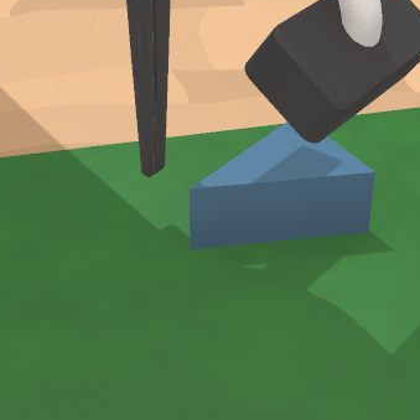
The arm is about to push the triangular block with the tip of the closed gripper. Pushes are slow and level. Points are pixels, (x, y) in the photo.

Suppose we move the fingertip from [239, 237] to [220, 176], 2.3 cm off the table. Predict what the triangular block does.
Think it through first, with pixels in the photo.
In the photo, it goes mostly up.
The center of mass is at [287, 186]. Projected to the push's height, it's at [287, 172].
The push's line passes left of the center of mass.
Pushing up, left of the center of mass, turns it clockwise.
Answer: It slides, and turns clockwise by about 30° (seen from above).
